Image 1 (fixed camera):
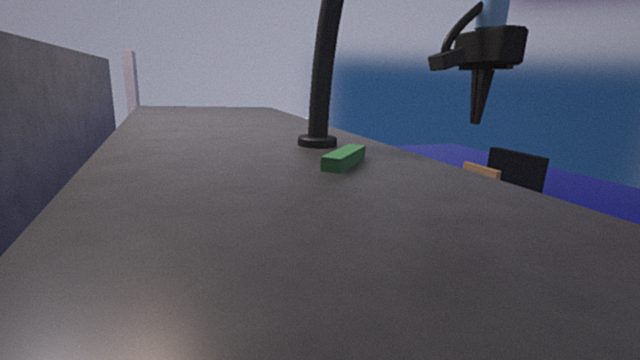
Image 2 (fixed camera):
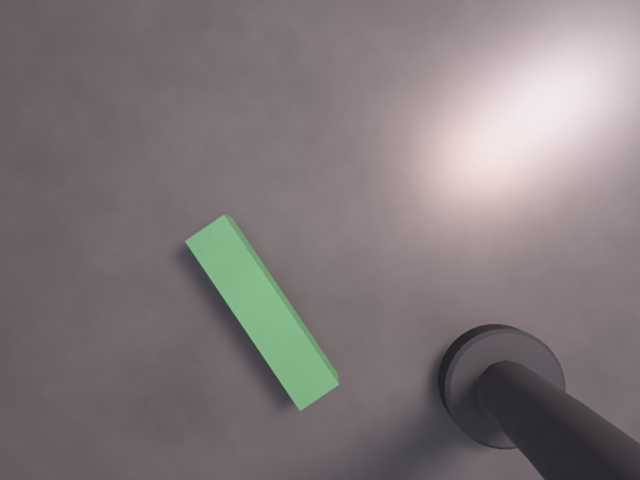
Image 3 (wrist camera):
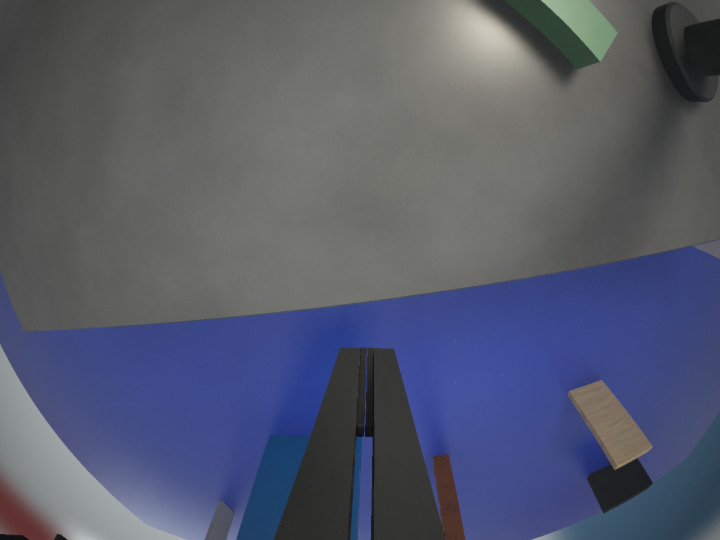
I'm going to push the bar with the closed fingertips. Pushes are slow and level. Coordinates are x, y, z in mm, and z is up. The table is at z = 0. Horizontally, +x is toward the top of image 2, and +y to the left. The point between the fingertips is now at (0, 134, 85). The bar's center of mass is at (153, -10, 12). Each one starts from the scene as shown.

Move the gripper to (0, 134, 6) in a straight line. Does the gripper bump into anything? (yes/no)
no

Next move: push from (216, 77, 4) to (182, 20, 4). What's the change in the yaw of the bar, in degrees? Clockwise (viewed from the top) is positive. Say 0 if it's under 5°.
13

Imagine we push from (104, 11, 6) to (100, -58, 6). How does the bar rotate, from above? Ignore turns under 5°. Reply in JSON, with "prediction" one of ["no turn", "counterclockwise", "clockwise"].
{"prediction": "counterclockwise"}

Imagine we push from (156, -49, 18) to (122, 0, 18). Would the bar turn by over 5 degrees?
Yes

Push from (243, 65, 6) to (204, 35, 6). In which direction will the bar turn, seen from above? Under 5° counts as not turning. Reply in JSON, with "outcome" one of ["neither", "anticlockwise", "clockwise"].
{"outcome": "neither"}
